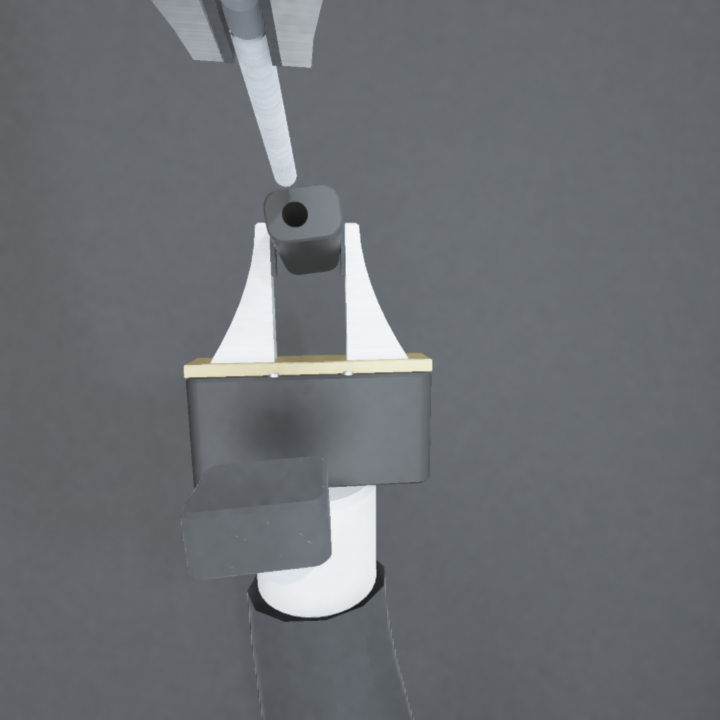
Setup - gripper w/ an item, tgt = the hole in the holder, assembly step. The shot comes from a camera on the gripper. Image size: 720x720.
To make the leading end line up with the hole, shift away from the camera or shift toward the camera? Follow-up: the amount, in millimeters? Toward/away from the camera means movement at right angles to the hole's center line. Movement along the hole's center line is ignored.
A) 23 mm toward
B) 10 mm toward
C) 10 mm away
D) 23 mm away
B
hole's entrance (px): [295, 214]
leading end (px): [288, 186]
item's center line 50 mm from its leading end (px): [269, 110]
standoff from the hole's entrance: 1 mm
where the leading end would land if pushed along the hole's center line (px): [288, 187]
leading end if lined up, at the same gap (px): [294, 213]
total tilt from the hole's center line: 0°
